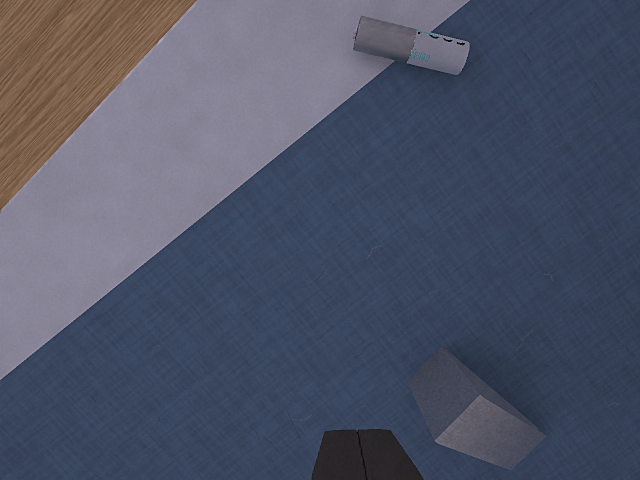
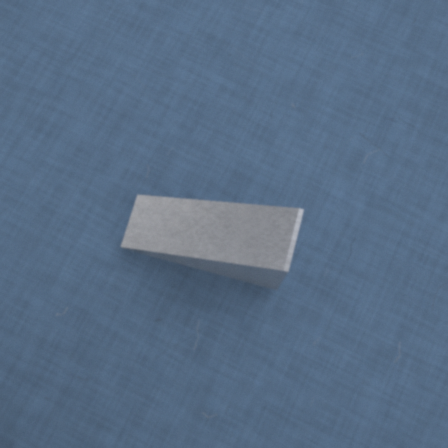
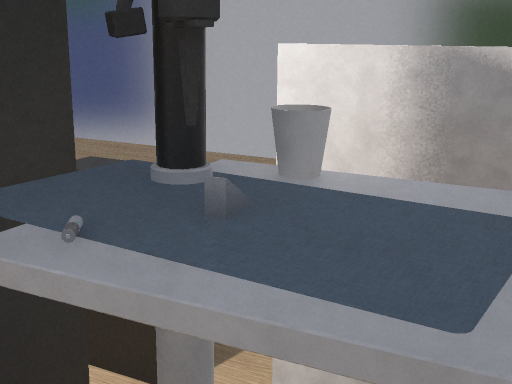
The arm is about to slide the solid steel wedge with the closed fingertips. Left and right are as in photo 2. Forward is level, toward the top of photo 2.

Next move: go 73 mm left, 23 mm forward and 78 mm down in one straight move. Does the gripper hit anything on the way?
Yes
